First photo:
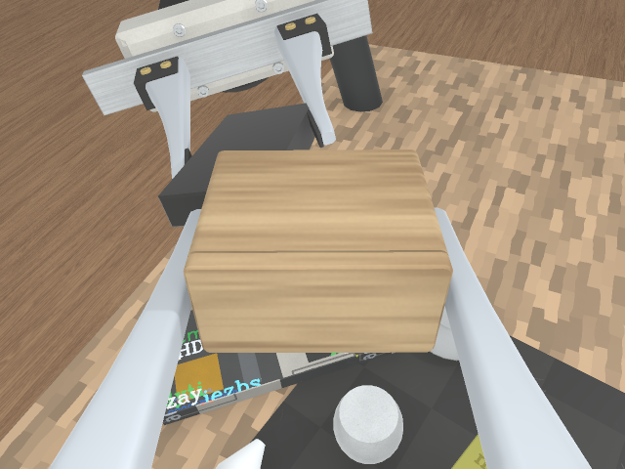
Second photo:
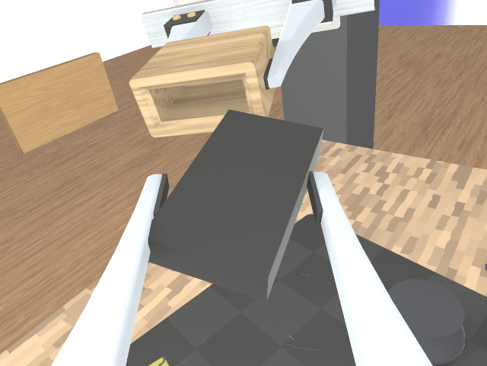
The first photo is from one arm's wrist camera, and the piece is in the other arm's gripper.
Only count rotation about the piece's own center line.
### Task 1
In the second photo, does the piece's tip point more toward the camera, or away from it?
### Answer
Away
